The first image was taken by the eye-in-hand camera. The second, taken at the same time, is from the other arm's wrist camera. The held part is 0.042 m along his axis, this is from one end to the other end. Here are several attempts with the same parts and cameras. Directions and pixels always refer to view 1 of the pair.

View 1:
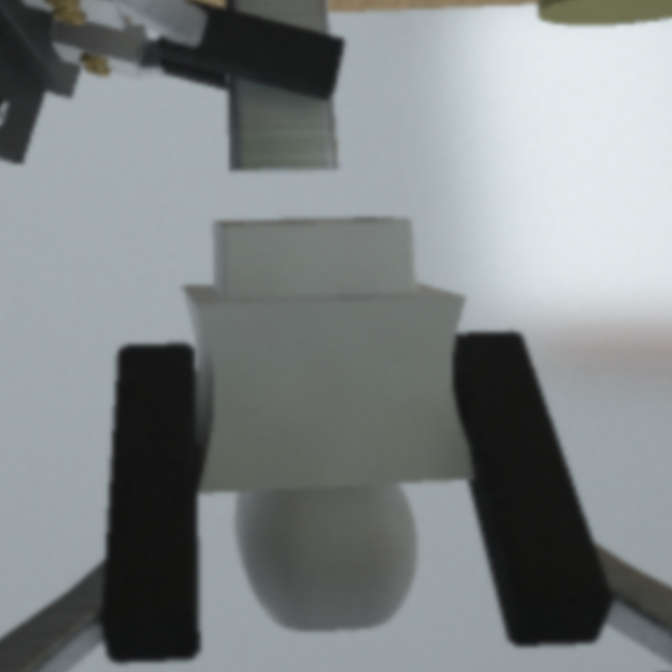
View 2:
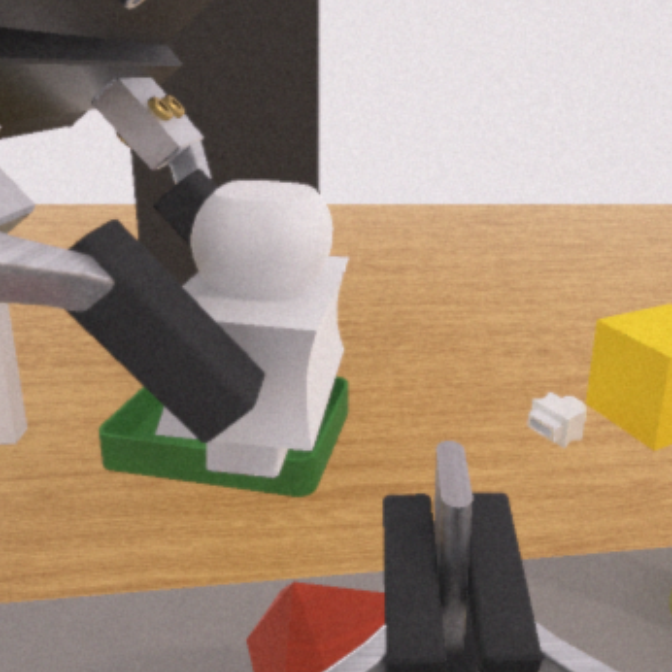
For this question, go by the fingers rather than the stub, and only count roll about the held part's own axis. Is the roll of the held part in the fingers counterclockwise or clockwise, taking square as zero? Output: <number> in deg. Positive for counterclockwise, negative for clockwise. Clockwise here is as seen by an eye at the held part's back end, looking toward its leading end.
-6
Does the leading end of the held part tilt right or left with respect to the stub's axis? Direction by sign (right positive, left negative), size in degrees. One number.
1
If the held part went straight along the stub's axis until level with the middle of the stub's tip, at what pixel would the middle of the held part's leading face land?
[305, 149]

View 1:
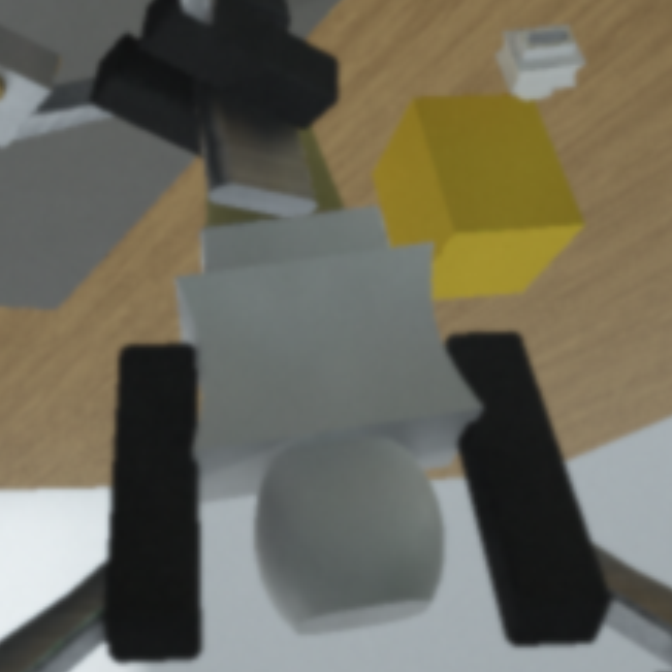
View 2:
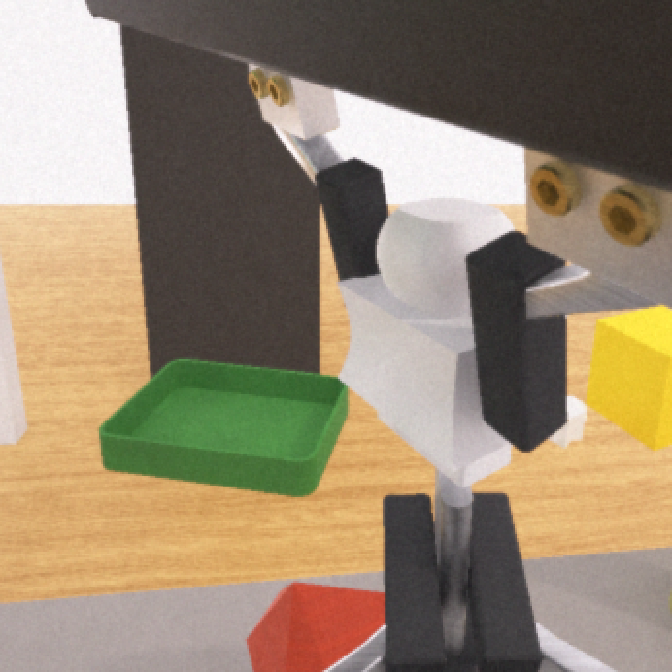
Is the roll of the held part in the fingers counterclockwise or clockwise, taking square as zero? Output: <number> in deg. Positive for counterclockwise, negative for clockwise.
1
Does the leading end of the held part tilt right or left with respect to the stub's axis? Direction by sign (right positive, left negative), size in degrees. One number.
1
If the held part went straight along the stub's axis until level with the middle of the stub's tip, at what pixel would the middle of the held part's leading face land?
[280, 194]

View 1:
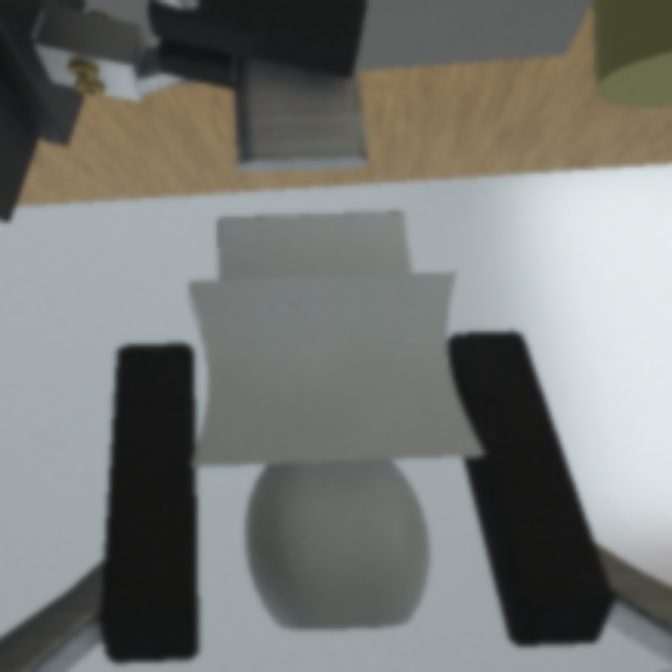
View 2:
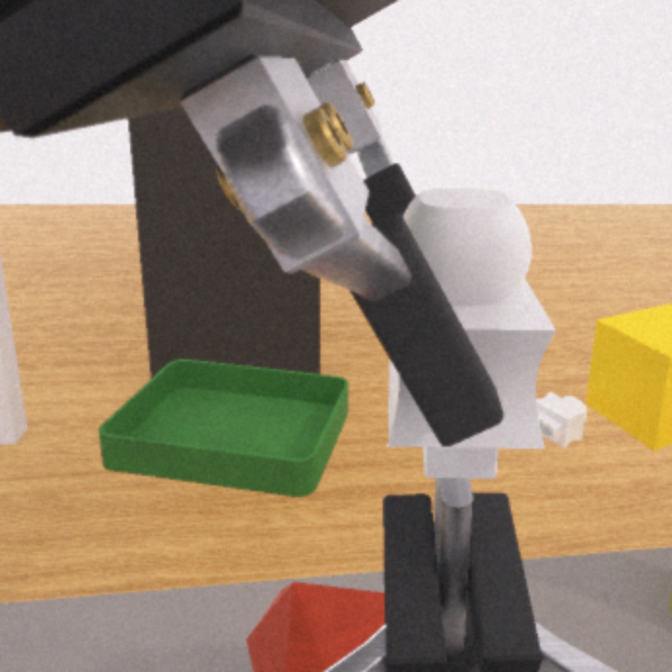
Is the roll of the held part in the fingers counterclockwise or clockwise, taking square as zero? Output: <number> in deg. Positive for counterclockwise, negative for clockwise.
0
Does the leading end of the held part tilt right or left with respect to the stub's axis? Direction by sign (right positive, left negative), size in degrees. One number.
0
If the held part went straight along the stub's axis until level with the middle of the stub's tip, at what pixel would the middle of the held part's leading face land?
[303, 164]

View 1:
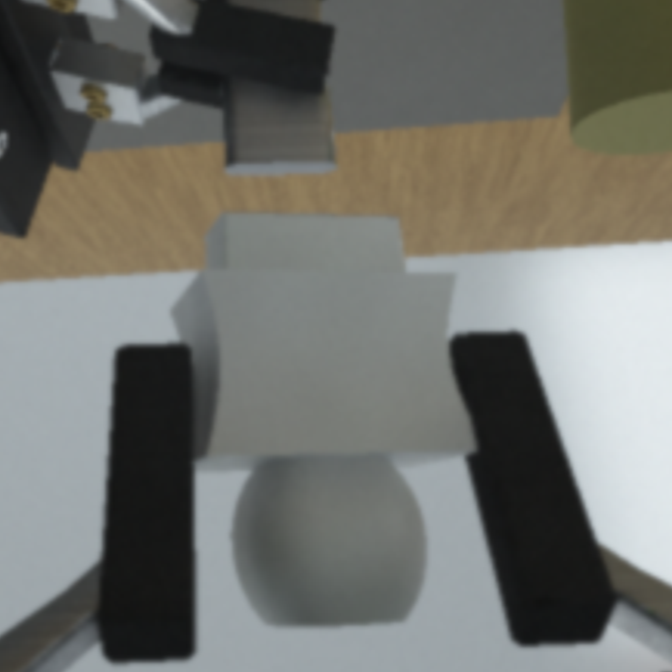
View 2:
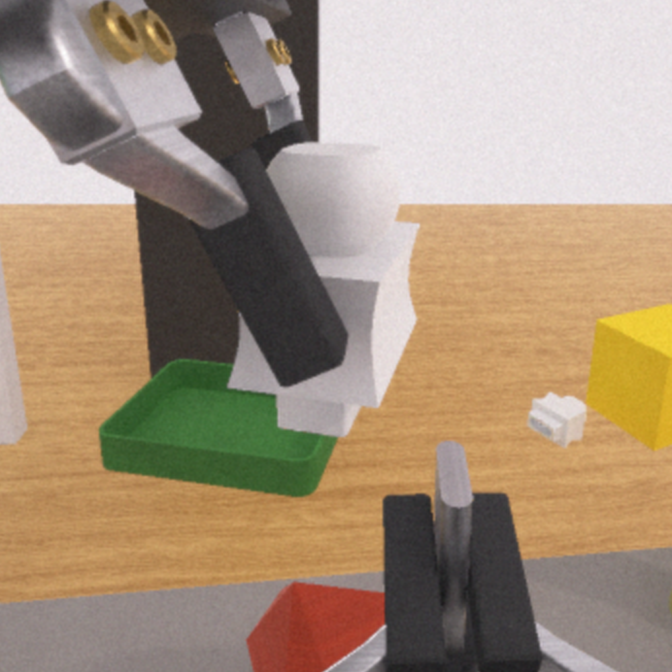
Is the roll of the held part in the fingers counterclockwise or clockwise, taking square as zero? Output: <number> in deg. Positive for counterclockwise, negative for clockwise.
-12
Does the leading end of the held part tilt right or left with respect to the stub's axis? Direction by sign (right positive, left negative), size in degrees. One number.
0
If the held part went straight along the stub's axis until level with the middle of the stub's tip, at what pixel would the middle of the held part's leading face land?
[291, 118]

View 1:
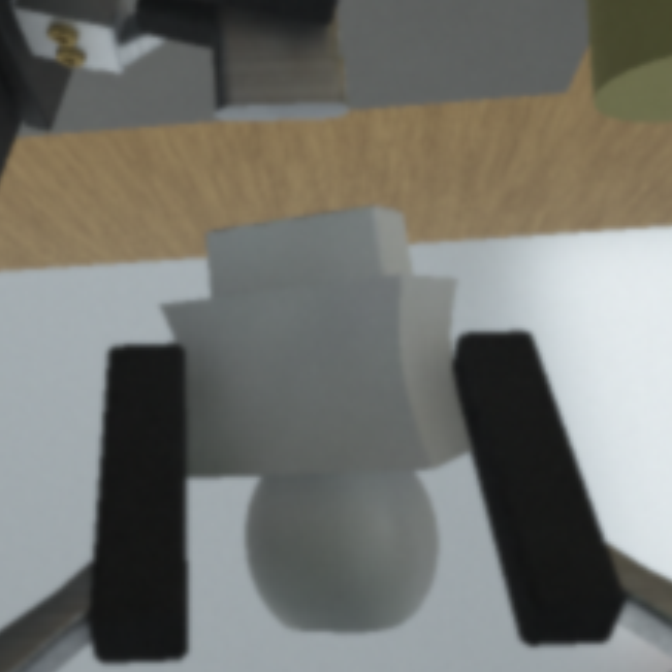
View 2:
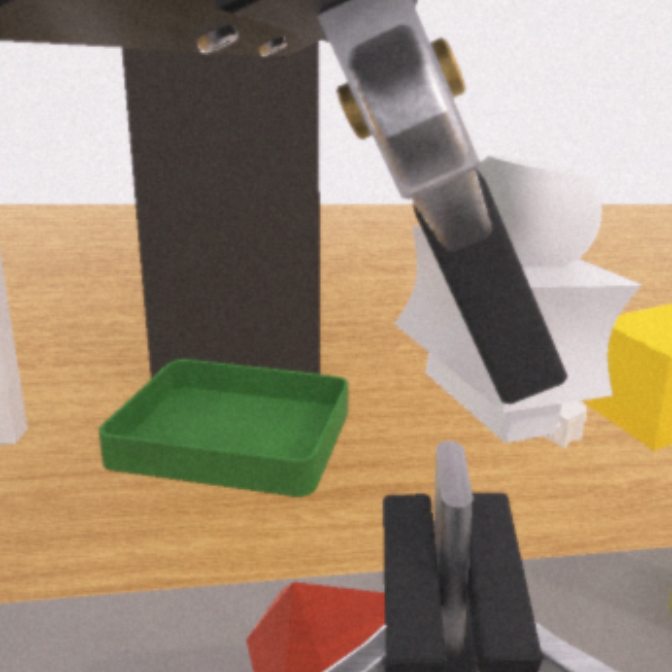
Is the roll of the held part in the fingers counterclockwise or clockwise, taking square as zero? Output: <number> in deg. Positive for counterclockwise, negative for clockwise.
29
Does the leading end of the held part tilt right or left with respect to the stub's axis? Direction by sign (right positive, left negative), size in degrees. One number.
-2
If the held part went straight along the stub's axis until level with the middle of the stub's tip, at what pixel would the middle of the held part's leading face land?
[295, 126]

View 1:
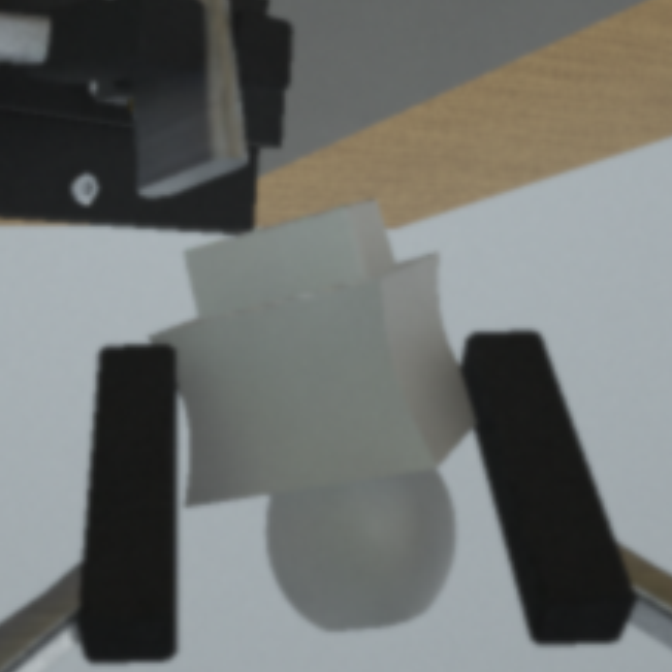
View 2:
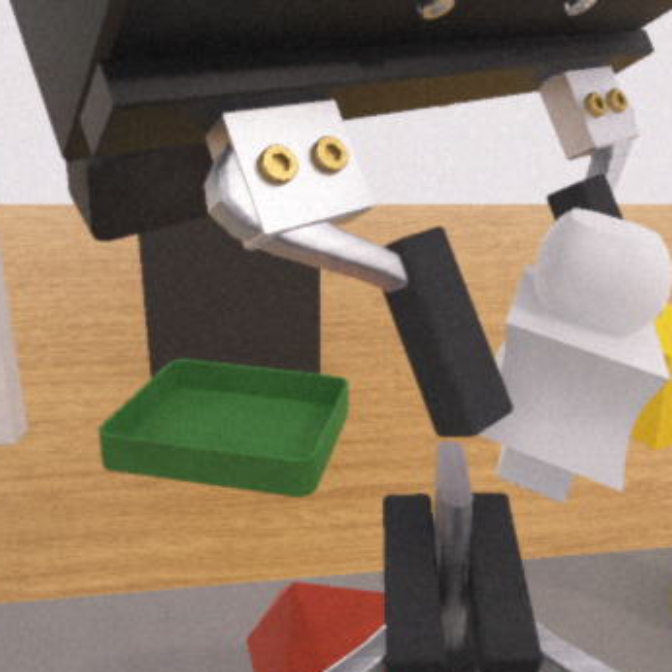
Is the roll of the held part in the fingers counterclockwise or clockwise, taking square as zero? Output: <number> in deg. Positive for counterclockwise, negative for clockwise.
30
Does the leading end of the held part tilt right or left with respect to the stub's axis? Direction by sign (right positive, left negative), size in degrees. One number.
-8
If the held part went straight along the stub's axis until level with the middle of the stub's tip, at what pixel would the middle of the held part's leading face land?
[274, 187]
